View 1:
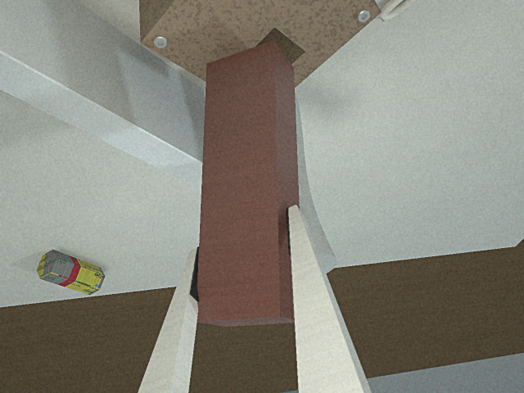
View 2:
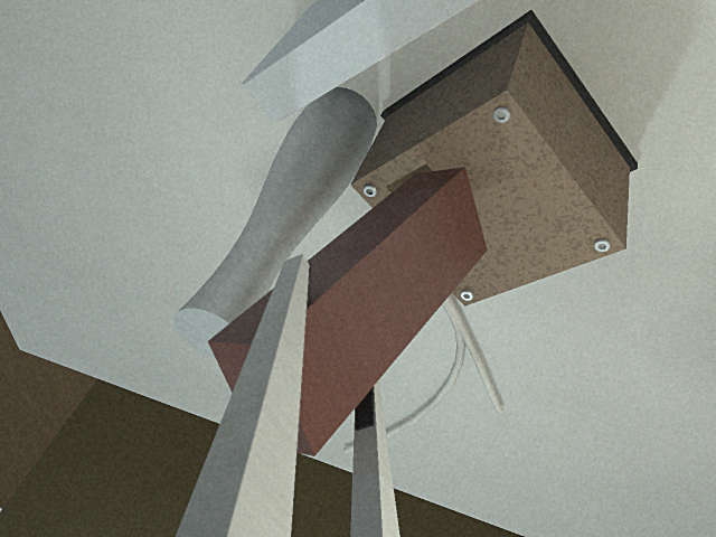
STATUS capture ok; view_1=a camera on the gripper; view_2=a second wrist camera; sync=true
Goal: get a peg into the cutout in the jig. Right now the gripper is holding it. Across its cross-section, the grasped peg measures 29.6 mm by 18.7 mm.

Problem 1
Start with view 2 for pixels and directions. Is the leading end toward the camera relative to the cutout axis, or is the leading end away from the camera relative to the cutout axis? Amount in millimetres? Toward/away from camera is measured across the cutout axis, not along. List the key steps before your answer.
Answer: View 2: leading end at (451,211), cutout at (432,205)
View 1: leading end at (250,65), cutout at (265,63)
Let g be the gap along the axis, d the offset away from view 2's camera, and s the offset to the right in view 2
s ≈ 6.9 mm
In view 2 it looks -0.3 mm out along the axis: 0.65 g + 0.76 d - 0.02 s = -0.3
In view 1 it looks -5.8 mm across the axis (right is positive): 0.93 d + 0.35 s = -5.8
Solving: g = 10.1 mm, d = -8.8 mm
=> Toward, 8.8 mm

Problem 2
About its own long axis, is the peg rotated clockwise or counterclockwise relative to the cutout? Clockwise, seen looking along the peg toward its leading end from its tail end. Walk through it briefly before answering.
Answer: Across its leading end, its midline runs from (439,170) to (462,251)
Matched to the cutout, that would run from (428,173) to (473,248)
So it's rolled about 18° clockwise
=> Clockwise

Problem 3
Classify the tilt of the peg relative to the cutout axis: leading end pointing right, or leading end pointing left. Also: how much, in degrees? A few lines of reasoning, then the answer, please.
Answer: Leading end at (451,211)
50 mm back along its center line: (374,287)
If it were straight, that would be at (413,322)
The difference has a component of 48.3 px left
At about 3.59 px/mm, that's 48.3 / 3.59 = 13.5 mm
Its tail end leans asin(13.5 / 50) = 16° that way, so its leading end points right
=> Right, 16°

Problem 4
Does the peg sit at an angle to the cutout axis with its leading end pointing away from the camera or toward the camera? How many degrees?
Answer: Away, 7°

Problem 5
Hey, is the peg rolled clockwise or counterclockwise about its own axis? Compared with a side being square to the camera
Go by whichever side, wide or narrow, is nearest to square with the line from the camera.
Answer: Clockwise
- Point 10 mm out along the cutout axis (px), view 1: (269,79)
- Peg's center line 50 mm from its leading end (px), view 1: (250,180)
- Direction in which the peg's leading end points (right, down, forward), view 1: [-0.01, -0.93, 0.36]
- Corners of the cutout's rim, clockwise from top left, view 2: (385,186), (426,163), (478,224), (437,243)
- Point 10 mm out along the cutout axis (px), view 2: (425,223)
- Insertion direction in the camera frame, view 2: [0.31, -0.68, 0.66]
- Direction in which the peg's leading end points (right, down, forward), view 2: [0.53, -0.48, 0.70]
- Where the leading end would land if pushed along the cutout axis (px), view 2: (457,193)
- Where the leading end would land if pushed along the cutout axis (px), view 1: (246,50)
